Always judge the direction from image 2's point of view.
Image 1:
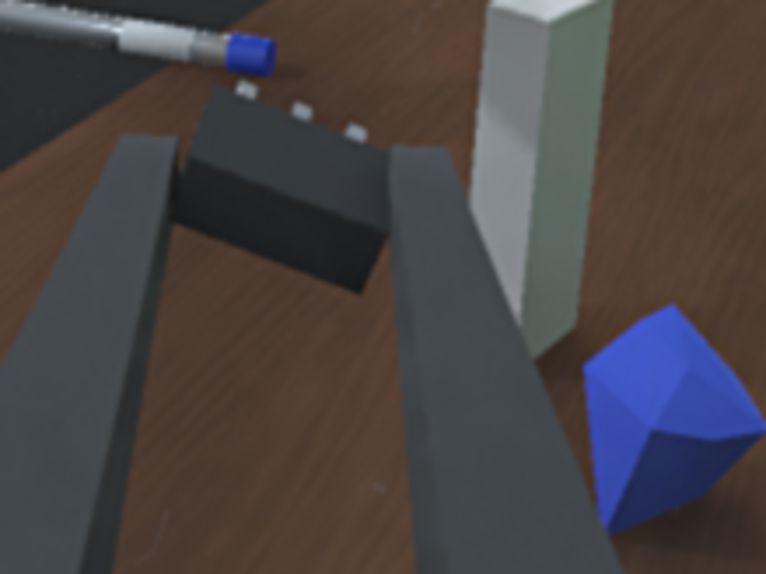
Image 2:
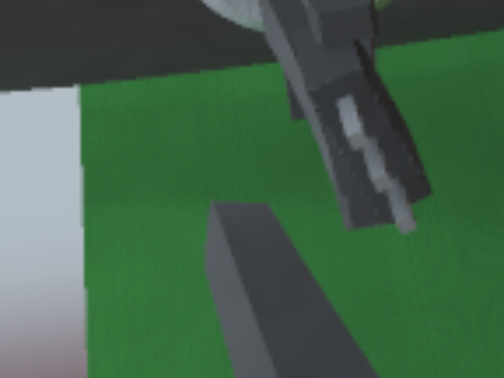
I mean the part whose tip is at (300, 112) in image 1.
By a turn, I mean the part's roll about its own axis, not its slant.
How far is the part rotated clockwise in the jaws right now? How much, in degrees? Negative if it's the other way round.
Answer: -18.8
